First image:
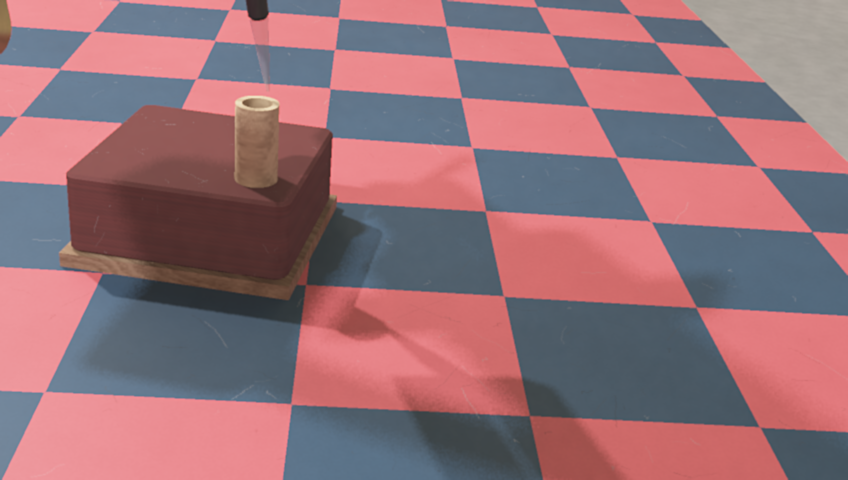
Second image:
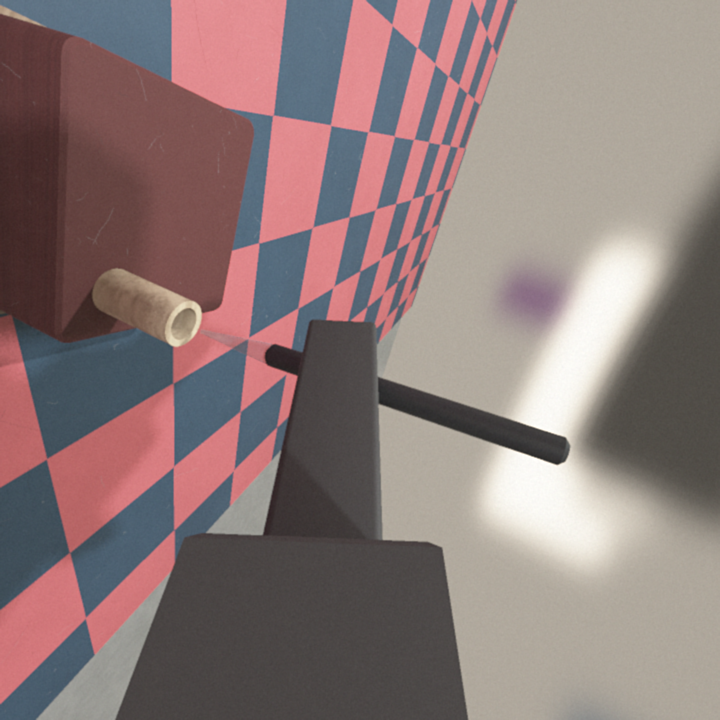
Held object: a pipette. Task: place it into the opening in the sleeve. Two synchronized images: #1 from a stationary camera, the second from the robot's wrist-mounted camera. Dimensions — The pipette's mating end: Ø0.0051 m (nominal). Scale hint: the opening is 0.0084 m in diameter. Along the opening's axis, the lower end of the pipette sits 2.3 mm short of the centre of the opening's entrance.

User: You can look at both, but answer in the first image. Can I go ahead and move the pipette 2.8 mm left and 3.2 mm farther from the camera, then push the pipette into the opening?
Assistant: No. That move goes the wrong way. Tilt the pipette's rear end 8° right, pivoting on its tip. Move the pipette 2.8 mm left and 3.2 mm closer to the camera. Then slide it straight in.
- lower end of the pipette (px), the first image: (268, 91)
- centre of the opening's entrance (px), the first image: (257, 103)
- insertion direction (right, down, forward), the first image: [-0.09, 0.89, 0.45]
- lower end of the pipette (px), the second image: (201, 331)
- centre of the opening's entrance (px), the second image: (184, 324)
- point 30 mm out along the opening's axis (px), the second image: (288, 373)
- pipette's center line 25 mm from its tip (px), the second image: (285, 359)
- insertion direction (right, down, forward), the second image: [-0.89, -0.40, 0.21]
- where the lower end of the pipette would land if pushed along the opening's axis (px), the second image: (194, 328)
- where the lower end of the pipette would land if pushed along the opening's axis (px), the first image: (268, 99)

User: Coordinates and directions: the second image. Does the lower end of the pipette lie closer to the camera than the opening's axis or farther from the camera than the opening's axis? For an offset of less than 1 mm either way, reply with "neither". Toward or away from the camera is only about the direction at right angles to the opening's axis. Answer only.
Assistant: farther

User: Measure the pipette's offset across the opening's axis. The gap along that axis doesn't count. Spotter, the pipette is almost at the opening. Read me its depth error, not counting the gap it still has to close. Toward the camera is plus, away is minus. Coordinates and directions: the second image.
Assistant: -4.3 mm

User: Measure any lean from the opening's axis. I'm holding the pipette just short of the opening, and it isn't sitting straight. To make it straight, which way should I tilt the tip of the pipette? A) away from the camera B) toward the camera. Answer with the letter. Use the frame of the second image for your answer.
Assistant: B
